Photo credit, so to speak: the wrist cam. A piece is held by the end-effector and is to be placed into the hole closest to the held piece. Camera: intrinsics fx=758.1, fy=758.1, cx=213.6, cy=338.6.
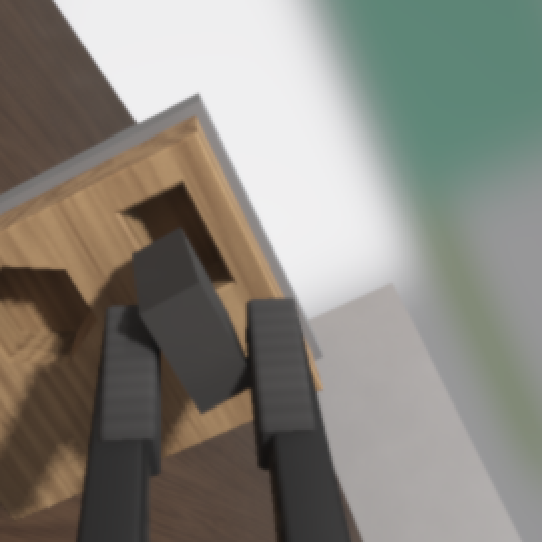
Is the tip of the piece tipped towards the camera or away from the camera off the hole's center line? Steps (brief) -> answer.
Tip at [181, 283]
30 mm back along its center line: [199, 350]
If it were straight, that would be at [181, 364]
The difference has a component of 12.9 px towards the camera
At about 5.99 px/mm, that's 12.9 / 5.99 = 2.2 mm
Its rear end leans asin(2.2 / 30) = 4° that way, so its tip points away from the camera
Final answer: away
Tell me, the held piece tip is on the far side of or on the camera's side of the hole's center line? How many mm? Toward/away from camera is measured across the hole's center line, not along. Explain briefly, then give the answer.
Tip at [181, 283], hole at [177, 249]
Gap along the axis ≈ 4.9 mm
Pushed straight in, it lands at [181, 273]
Its miss has a component of 23.9 px away from the camera
Scale that way ≈ 5.02 px/mm
Offset = 23.9 / 5.02 = 4.8 mm
Final answer: far side, 4.8 mm
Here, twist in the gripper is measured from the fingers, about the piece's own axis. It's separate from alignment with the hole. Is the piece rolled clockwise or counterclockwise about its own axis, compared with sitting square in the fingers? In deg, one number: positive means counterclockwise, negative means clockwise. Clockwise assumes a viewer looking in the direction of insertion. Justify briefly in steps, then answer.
Across its tip, its midline runs from [158, 296] to [204, 271]
Square in the fingers, that would run from [154, 286] to [207, 281]
So it's rolled about 25° counterclockwise
Final answer: 25
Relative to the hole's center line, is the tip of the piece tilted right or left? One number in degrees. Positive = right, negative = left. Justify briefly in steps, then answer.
Tip at [181, 283]
30 mm back along its center line: [199, 350]
If it were straight, that would be at [181, 364]
The difference has a component of 18.7 px right
At about 6.83 px/mm, that's 18.7 / 6.83 = 2.7 mm
Its rear end leans asin(2.7 / 30) = 5° that way, so its tip points left
Final answer: -5
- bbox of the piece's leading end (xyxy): [132, 227, 228, 337]
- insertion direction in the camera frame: [-0.04, -0.46, 0.89]
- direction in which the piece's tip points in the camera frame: [-0.13, -0.39, 0.91]
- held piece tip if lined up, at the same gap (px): [177, 259]
